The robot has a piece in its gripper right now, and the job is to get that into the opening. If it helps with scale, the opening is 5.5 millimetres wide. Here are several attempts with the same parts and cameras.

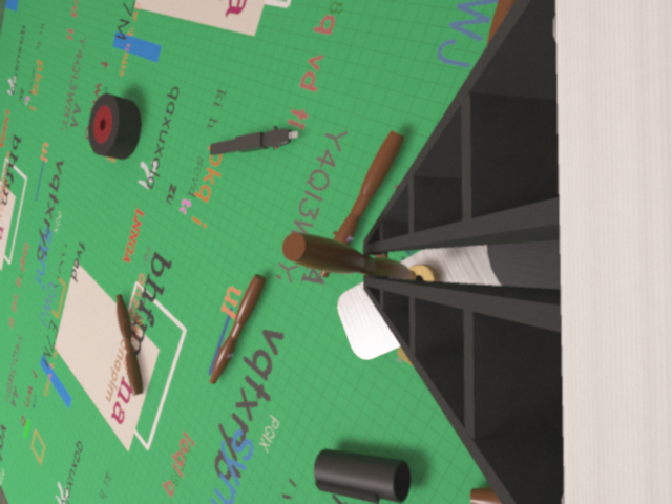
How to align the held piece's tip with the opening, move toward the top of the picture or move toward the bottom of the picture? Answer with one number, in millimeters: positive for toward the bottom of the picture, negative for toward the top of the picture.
+2.3
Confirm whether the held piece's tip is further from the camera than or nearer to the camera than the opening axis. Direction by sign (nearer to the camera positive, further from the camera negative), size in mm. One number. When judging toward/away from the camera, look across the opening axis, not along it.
+2.2
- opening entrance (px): (418, 280)

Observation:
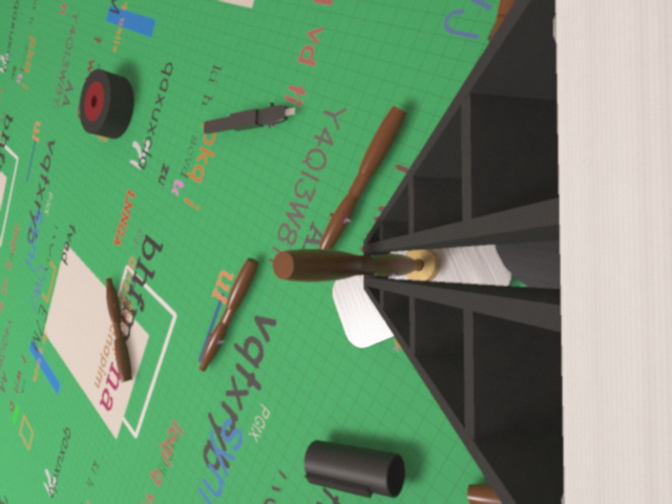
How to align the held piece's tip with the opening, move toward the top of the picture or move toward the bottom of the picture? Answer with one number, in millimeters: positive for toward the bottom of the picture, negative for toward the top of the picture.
0.0
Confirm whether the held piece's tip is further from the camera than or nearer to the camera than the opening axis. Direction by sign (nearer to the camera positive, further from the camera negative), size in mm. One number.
+0.1
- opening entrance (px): (418, 265)

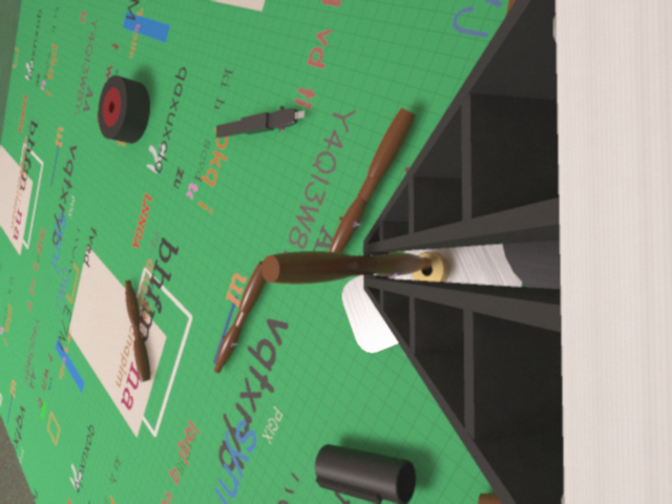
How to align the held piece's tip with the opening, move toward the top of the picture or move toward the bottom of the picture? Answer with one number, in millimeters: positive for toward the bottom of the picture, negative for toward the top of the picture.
+3.0
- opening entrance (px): (426, 270)

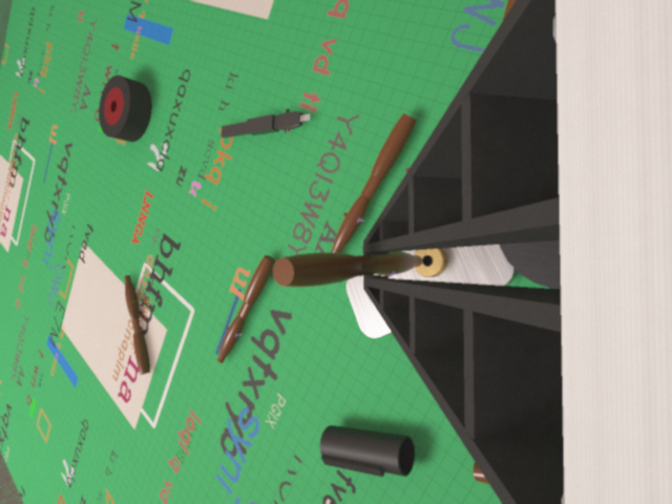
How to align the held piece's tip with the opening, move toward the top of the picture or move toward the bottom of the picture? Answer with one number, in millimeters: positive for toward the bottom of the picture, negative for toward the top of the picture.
-0.2
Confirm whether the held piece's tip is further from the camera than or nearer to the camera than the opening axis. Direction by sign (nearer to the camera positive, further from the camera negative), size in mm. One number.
+3.2
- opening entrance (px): (427, 260)

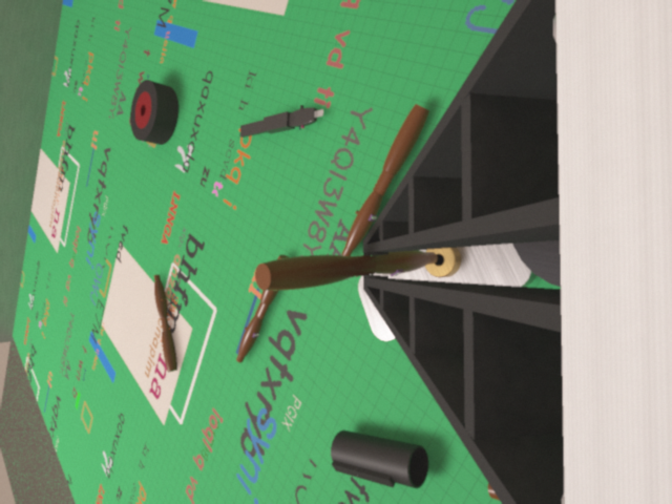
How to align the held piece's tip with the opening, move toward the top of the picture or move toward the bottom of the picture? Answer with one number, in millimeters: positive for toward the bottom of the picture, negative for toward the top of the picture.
+0.9
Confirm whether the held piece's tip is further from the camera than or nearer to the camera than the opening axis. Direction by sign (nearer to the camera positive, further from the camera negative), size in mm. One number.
+2.2
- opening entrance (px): (438, 259)

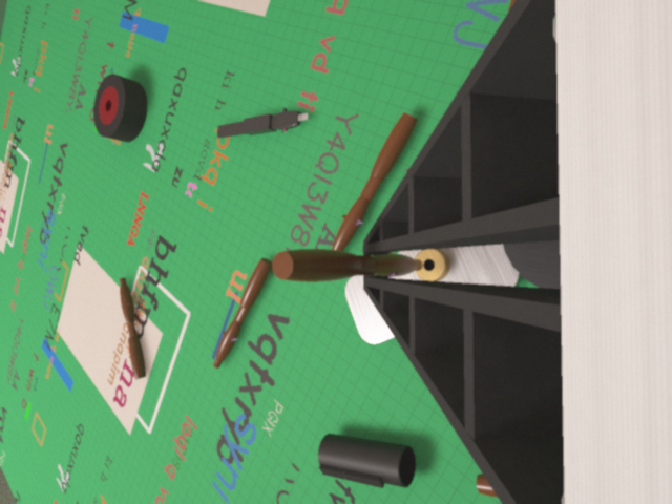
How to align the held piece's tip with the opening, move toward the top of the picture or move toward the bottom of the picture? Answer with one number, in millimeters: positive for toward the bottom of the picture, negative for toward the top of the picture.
0.0
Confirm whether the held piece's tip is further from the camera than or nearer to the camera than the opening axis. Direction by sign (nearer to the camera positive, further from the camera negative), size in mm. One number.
0.0
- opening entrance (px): (429, 265)

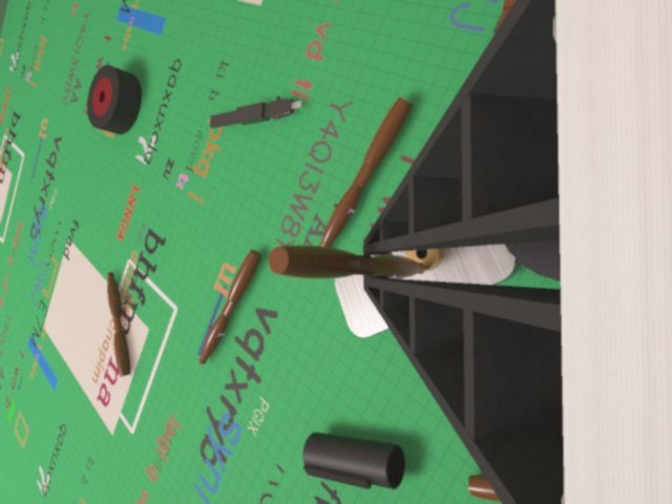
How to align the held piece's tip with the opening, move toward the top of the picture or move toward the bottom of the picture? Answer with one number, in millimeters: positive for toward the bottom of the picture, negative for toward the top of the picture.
-6.6
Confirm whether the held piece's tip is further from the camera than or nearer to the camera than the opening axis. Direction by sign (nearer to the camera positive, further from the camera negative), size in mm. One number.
+1.1
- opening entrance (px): (421, 252)
